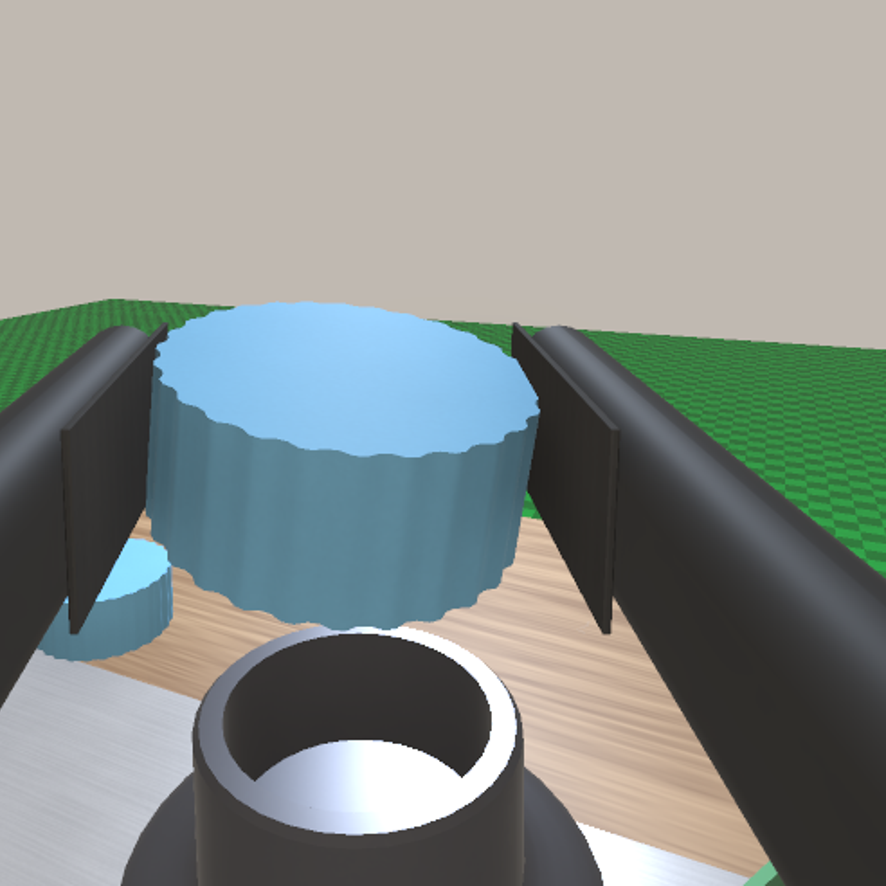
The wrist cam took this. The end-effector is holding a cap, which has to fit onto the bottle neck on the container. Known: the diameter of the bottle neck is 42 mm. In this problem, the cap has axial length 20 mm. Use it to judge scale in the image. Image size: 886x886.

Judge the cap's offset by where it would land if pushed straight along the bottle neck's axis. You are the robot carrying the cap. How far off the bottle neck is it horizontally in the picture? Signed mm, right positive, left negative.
-3 mm

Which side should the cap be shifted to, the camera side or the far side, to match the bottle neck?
The camera side, 3 mm.

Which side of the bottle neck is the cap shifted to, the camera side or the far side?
The far side, 3 mm.

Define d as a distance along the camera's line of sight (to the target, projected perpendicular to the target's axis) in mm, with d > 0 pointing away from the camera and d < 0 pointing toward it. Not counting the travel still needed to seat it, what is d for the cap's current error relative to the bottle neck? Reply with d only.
3

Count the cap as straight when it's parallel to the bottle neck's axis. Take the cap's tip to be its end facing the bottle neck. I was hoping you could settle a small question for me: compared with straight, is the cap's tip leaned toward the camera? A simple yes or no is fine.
No

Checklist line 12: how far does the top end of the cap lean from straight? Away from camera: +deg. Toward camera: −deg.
-9°

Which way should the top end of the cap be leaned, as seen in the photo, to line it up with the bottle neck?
Left

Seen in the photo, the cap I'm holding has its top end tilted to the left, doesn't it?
No

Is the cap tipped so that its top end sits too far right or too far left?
right
